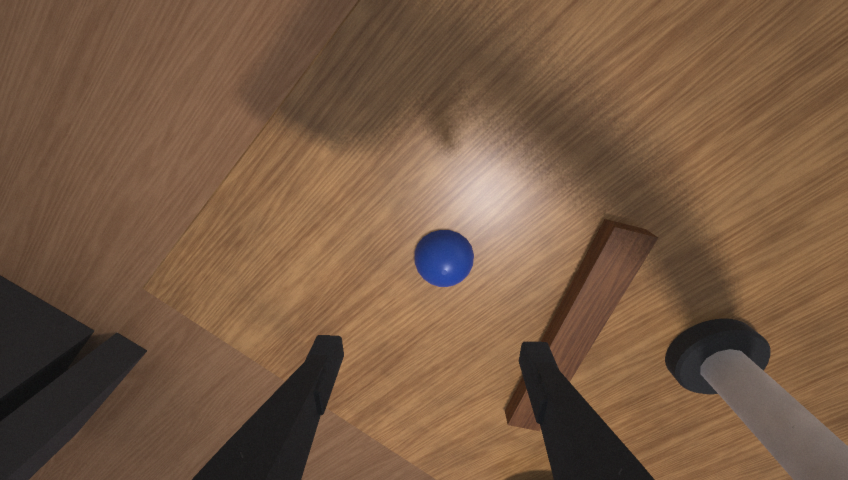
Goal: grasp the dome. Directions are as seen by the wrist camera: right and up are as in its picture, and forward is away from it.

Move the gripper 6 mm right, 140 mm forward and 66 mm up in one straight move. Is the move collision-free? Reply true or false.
true
